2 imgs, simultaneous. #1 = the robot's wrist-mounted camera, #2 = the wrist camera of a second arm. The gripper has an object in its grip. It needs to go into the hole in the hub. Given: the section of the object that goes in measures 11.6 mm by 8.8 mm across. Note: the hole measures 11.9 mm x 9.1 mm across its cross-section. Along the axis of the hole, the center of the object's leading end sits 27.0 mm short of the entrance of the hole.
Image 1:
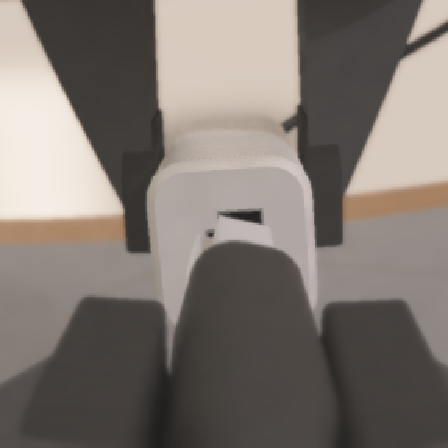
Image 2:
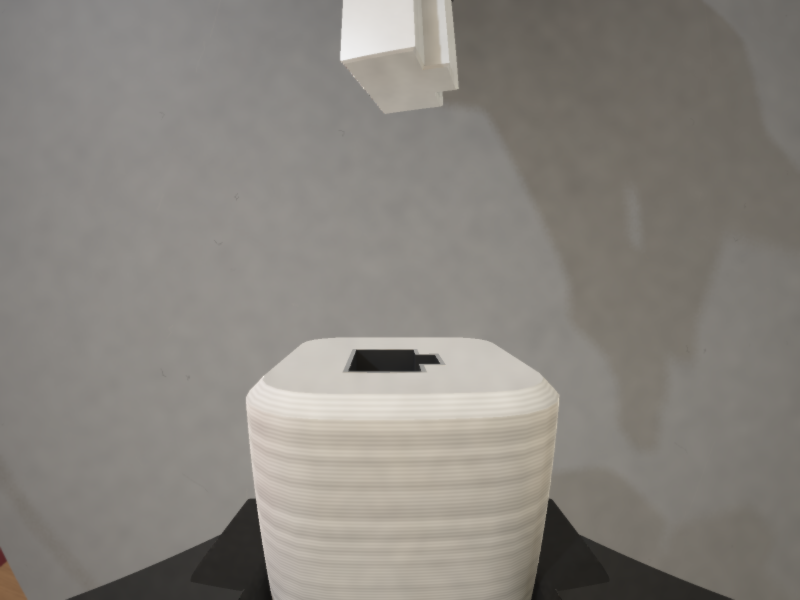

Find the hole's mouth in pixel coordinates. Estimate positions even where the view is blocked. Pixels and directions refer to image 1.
(242, 244)
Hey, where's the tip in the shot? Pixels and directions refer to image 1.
(233, 260)
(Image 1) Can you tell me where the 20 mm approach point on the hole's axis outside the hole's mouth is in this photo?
(244, 287)
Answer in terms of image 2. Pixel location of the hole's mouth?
(384, 359)
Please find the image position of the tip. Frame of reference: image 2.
(397, 86)
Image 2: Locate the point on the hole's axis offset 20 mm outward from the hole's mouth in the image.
(385, 171)
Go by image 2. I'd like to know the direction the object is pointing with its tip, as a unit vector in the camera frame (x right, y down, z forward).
[0.02, 1.00, -0.02]
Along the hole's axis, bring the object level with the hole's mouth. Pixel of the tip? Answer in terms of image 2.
(396, 374)
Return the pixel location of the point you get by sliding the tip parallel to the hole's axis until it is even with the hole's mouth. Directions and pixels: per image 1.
(233, 207)
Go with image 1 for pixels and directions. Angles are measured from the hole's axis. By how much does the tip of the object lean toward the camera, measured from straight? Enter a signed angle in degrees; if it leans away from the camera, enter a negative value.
4°
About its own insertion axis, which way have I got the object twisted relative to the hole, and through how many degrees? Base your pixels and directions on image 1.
Clockwise, through 18 degrees.
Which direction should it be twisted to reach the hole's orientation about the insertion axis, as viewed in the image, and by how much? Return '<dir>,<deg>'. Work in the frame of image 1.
counterclockwise,18
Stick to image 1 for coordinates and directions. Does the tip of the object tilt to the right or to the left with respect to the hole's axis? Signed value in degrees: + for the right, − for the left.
-1
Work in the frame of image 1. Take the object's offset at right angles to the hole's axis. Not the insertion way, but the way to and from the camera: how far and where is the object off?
6.7 mm too close to the camera
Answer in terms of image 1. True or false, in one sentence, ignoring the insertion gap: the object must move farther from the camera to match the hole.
True, it must move farther from the camera.
